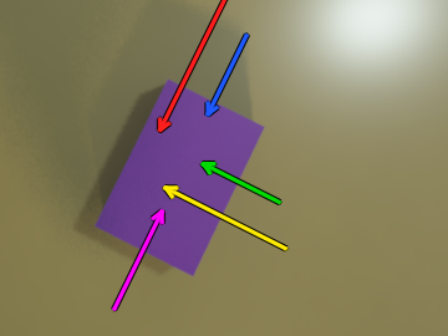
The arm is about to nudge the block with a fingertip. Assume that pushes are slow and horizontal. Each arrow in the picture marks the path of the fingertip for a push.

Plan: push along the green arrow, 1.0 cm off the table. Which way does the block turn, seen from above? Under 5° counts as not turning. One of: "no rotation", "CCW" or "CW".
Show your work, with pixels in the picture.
The push goes from (279, 202) to (203, 164).
In the picture, it goes mostly left.
The center of mass is at (179, 172).
The push's line passes above the center of mass.
Pushing left, above the center of mass, turns it counterclockwise.
Answer: CCW
